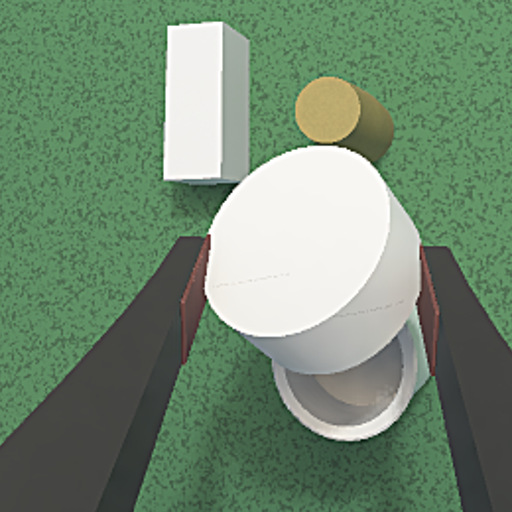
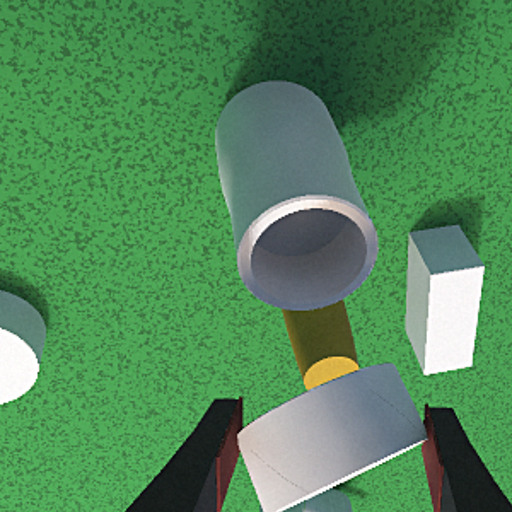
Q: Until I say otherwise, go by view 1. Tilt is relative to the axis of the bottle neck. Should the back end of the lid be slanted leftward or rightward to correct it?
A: It should be slanted rightward.

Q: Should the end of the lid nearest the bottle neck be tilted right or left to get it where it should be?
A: left

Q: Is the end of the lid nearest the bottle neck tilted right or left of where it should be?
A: right

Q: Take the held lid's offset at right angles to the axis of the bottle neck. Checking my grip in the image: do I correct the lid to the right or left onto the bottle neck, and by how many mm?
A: Left, 3.5 mm

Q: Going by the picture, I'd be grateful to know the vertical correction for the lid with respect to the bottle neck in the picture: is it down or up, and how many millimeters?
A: Down, 18.4 mm

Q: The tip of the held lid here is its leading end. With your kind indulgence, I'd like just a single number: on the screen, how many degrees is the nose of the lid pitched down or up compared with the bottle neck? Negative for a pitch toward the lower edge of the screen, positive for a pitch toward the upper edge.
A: -29°
